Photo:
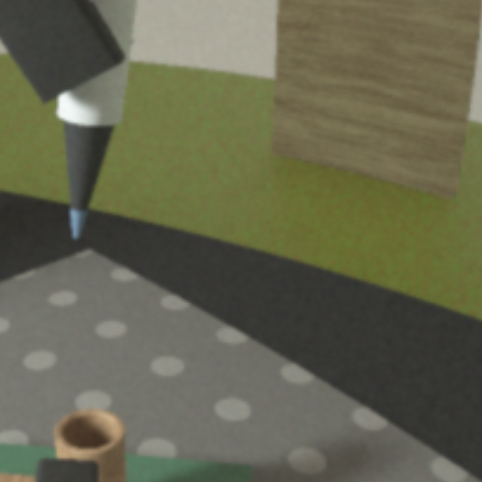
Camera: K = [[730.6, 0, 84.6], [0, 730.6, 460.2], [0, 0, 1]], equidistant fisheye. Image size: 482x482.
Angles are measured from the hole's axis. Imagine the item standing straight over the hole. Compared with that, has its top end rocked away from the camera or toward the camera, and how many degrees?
Toward the camera, 2.0 degrees.
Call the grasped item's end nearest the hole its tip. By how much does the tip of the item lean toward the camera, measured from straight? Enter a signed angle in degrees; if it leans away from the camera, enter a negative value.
-2.0°
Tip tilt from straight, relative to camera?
2.0° away from the camera.
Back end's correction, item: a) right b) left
b
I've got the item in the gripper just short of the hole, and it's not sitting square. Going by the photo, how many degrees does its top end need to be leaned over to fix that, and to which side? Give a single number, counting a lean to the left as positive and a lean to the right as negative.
9.0°
